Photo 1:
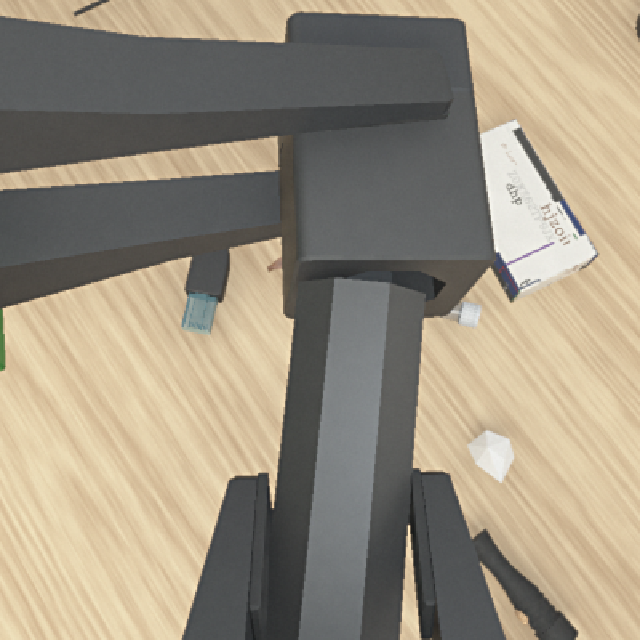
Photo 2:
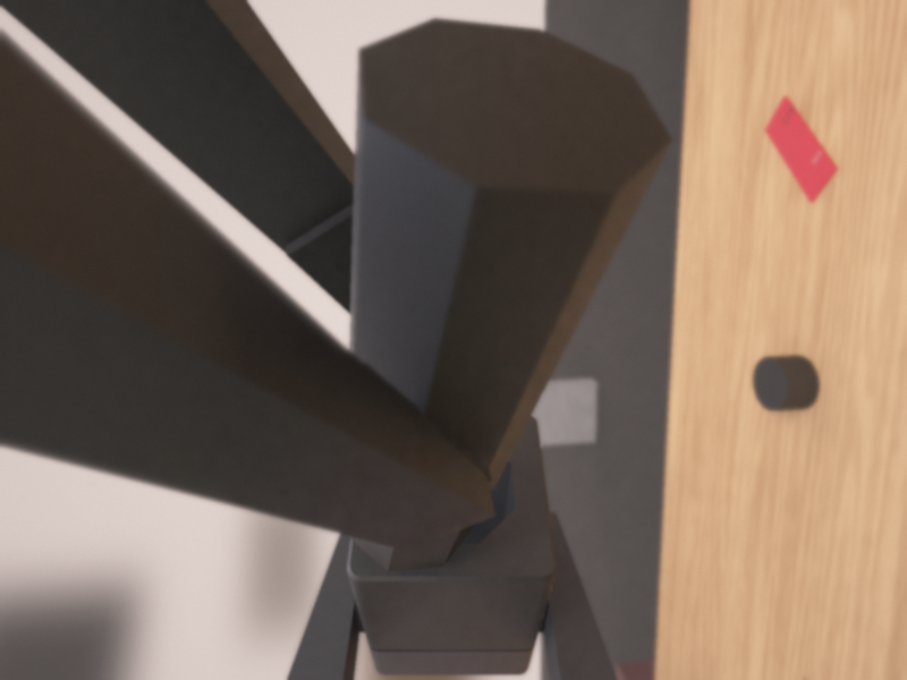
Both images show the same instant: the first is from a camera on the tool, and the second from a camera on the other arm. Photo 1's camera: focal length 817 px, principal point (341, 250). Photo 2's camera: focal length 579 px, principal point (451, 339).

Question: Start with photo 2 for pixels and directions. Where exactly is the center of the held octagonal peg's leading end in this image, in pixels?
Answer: (409, 504)

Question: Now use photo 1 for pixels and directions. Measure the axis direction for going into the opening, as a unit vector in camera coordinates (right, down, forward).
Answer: [-0.06, -0.93, 0.36]

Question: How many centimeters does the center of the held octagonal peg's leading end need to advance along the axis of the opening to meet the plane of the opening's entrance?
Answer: 0.17 cm

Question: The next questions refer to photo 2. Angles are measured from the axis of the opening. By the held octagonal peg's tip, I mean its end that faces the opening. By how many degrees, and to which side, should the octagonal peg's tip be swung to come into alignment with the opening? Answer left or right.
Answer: 8 degrees, right

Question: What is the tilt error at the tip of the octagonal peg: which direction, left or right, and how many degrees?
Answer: Left, 8°

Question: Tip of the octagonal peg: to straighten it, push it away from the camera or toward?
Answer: Toward

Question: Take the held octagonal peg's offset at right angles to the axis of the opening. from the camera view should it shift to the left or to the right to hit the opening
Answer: to the right

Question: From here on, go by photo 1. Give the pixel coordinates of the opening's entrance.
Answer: (382, 291)

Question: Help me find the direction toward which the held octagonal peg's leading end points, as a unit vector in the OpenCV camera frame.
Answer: [0.10, -0.97, 0.23]

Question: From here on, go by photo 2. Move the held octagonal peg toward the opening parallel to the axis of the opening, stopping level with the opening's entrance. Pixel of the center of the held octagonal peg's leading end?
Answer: (410, 512)

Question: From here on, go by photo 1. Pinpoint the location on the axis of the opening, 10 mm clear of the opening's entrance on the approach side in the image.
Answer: (388, 370)

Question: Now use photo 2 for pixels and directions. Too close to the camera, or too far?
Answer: Too close.

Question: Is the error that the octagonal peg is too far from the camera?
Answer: No

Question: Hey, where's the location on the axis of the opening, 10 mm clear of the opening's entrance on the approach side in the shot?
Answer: (451, 436)

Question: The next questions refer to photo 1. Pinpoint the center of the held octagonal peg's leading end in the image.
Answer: (361, 292)

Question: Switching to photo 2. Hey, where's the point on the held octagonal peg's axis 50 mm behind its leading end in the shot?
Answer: (510, 106)

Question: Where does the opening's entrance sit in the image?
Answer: (451, 485)

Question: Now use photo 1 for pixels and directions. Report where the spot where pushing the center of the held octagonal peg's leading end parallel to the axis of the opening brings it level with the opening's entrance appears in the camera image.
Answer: (360, 279)

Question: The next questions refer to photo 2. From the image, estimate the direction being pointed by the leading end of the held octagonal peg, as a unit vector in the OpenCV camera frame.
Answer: [-0.15, 0.61, 0.78]

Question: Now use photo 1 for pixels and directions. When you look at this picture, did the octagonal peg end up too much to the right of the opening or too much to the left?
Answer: left

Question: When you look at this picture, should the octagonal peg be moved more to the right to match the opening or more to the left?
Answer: right

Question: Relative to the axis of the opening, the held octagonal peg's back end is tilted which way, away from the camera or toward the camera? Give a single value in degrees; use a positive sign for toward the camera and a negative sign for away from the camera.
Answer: -7
